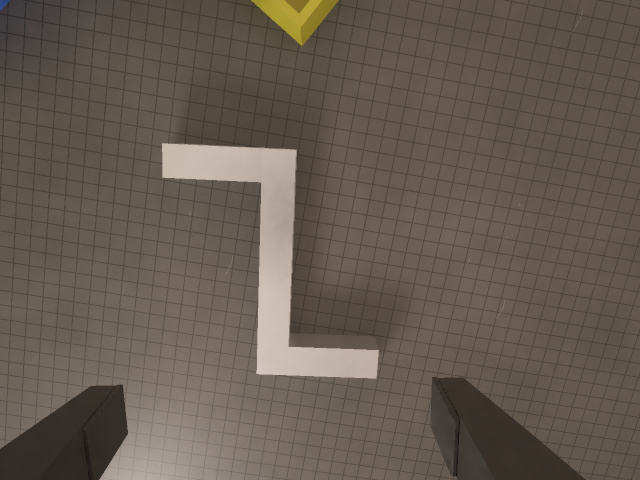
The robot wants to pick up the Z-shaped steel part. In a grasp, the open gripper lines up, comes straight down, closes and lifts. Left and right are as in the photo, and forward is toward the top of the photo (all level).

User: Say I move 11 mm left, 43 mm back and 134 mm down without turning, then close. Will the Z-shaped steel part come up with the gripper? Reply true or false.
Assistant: false

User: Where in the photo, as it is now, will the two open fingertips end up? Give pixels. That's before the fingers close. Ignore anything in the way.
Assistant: [203, 346] and [349, 342]

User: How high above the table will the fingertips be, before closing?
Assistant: 10 mm
